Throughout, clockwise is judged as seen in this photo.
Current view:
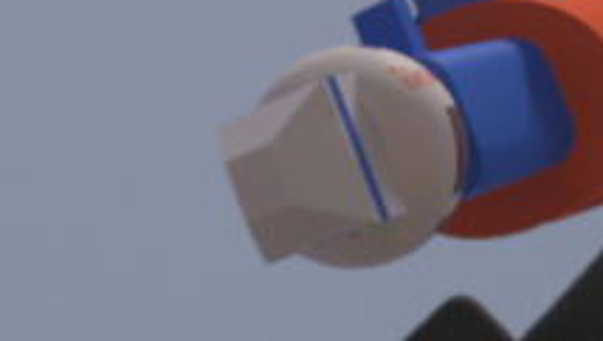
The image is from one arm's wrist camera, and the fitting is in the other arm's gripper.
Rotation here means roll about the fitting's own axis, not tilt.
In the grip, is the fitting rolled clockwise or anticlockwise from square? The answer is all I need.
clockwise
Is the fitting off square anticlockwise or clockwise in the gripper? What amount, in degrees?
clockwise, 29°
